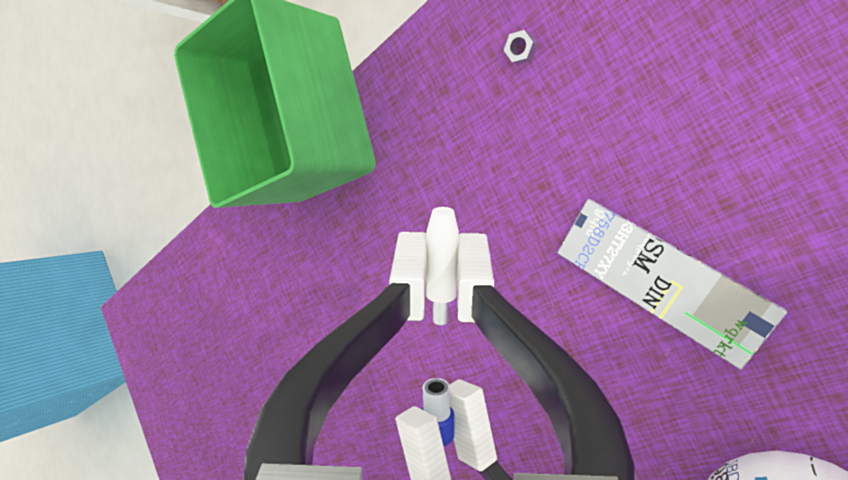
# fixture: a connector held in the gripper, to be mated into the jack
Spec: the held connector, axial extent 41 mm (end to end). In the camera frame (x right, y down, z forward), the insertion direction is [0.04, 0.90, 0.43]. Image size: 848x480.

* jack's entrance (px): (436, 387)
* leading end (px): (440, 322)
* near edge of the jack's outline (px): (436, 393)
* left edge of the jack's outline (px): (427, 387)
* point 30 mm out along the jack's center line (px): (433, 318)
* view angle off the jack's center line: 49°
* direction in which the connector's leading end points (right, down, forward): [0.00, 0.90, 0.43]
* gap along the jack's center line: 28 mm
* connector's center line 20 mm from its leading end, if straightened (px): (439, 271)
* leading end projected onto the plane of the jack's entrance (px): (442, 386)
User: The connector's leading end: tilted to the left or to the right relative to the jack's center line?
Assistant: left
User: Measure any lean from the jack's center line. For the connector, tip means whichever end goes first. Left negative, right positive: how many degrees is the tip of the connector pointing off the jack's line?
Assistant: -2°
